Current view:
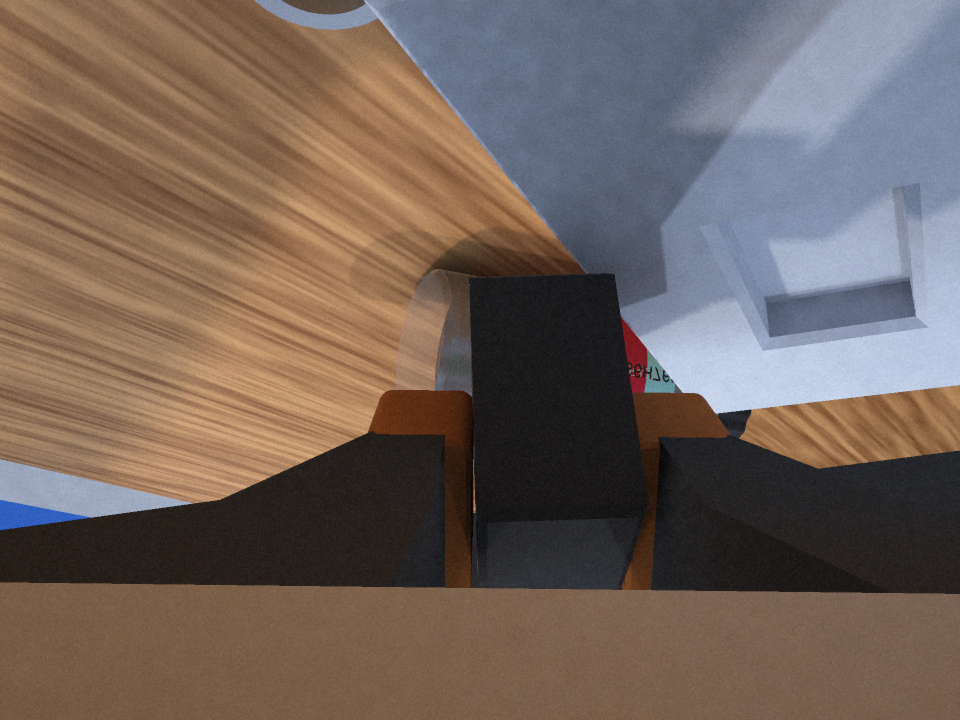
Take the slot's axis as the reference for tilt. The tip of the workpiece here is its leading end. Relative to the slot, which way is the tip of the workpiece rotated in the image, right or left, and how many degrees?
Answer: Left, 6 degrees

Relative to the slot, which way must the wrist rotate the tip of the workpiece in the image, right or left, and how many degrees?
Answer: Right, 6 degrees

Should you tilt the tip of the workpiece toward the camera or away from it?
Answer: toward

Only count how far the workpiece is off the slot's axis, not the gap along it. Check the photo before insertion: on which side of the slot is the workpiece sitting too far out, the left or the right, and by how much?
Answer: The left, 31.8 mm

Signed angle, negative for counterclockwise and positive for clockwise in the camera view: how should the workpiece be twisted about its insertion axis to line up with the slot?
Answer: -25°

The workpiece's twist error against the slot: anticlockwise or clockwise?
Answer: The twist error is clockwise.

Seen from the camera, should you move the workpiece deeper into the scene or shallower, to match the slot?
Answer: Shallower
